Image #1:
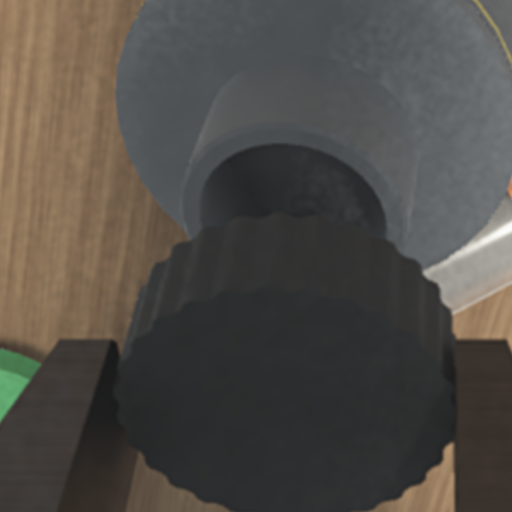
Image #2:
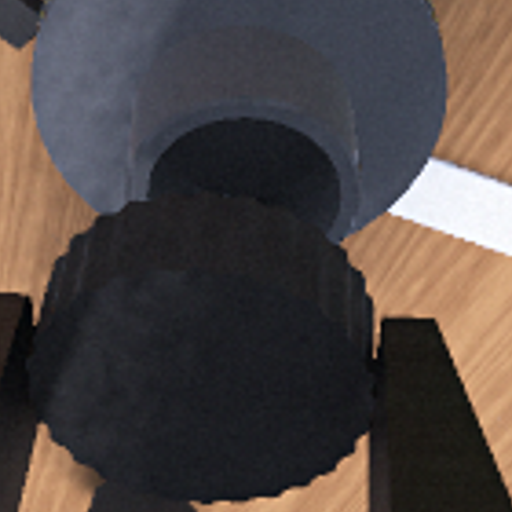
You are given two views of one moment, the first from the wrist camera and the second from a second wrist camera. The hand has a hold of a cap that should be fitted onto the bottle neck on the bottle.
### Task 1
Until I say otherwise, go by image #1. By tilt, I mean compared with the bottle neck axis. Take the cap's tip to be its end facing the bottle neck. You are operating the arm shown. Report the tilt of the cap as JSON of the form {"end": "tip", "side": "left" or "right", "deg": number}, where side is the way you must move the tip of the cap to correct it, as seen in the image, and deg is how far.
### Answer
{"end": "tip", "side": "right", "deg": 4.3}

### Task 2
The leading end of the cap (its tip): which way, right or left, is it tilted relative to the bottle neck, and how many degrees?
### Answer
Left, 4.3°

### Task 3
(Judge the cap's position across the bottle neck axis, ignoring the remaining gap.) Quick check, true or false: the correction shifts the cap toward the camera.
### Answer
False

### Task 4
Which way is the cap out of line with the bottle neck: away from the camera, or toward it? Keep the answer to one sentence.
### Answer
It is out of line toward the camera.

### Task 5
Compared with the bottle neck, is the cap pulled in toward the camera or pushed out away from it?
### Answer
Pulled in

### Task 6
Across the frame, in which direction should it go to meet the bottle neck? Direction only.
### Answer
left

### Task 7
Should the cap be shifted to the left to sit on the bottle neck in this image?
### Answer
Yes
